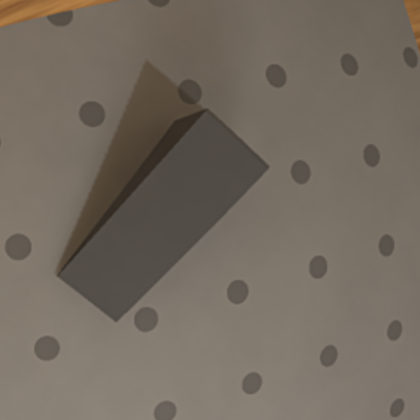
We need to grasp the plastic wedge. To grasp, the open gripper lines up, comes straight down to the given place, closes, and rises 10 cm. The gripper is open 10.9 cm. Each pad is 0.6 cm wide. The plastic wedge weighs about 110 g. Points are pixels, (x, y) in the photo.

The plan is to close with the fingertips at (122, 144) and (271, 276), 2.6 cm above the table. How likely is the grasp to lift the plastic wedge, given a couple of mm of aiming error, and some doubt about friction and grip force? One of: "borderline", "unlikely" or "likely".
likely
